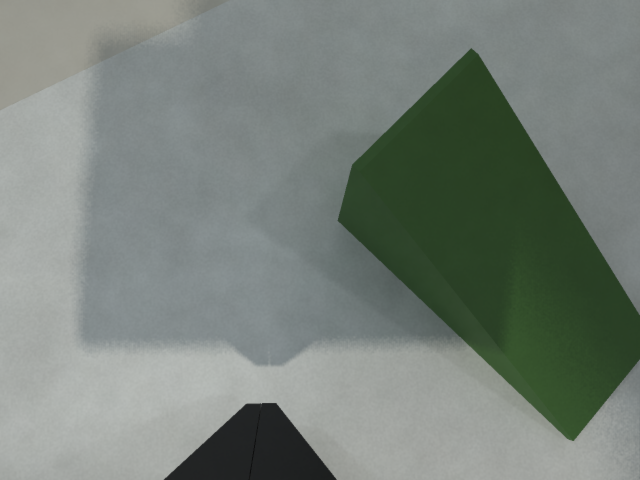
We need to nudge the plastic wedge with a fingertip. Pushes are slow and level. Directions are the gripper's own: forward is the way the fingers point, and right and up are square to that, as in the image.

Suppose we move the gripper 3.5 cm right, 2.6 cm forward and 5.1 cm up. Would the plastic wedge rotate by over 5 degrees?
Yes.

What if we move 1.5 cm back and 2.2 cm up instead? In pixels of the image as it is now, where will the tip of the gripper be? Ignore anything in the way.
[252, 363]

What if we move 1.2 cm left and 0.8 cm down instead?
[212, 449]

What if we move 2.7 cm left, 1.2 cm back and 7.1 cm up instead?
[81, 92]
